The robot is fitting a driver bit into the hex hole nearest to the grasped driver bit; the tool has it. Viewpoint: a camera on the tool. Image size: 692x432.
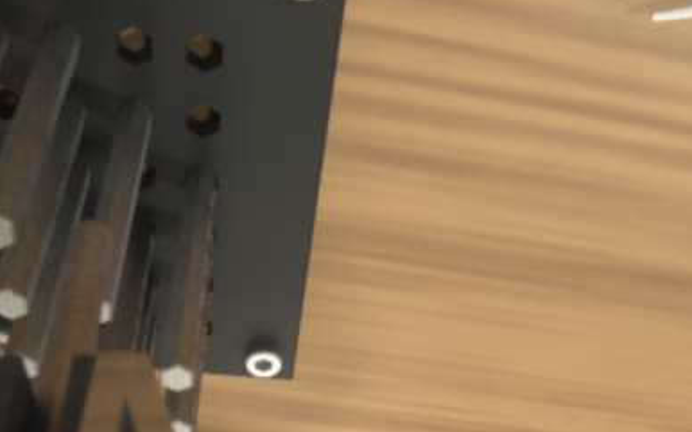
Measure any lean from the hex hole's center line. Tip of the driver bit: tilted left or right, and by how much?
Left by 2°
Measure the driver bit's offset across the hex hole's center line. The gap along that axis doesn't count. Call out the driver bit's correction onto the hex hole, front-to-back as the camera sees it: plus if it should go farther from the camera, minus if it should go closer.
-2.2 mm
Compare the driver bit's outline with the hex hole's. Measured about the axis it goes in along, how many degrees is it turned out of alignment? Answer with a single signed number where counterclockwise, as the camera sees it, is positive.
+5 degrees
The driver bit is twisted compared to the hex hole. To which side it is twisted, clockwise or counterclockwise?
Counterclockwise
